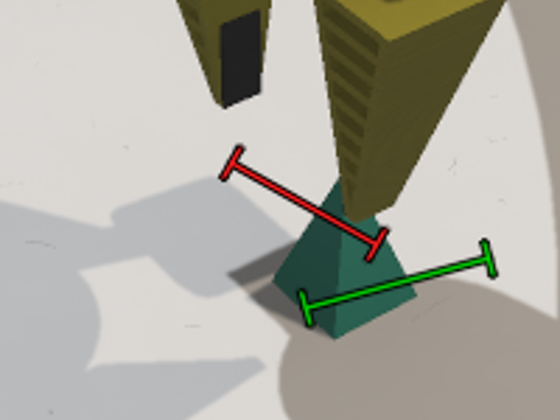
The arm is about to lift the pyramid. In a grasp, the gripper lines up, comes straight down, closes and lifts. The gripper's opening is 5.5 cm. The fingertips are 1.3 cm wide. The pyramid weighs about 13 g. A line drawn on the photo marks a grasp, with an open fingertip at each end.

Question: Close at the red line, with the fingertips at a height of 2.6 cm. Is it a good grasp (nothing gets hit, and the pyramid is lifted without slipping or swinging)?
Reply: Yes.
